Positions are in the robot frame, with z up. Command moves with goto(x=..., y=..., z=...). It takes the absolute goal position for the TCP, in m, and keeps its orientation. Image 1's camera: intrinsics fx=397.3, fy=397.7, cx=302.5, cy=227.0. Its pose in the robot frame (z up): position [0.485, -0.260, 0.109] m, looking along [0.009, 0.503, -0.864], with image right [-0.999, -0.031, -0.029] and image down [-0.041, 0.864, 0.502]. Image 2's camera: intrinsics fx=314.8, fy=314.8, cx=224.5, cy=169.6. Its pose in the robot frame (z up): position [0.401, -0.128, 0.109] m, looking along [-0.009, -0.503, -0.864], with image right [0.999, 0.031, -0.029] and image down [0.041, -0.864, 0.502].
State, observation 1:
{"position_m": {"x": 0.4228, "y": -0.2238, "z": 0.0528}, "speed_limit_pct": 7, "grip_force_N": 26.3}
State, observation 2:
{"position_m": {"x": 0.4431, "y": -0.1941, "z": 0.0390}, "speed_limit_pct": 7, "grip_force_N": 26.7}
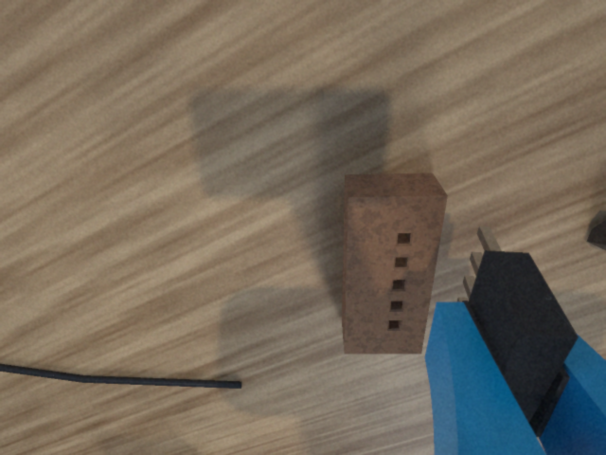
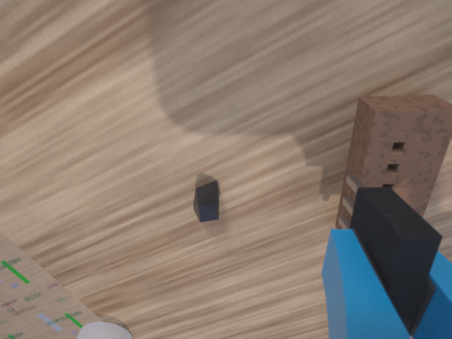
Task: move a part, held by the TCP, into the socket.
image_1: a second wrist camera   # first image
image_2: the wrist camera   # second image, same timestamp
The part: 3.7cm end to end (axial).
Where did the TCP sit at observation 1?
{"x": 0.4228, "y": -0.2238, "z": 0.0528}
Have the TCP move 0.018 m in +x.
goto(x=0.4611, y=-0.1941, z=0.0390)
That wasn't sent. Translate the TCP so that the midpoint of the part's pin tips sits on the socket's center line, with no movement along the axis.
goto(x=0.4590, y=-0.1854, z=0.0390)
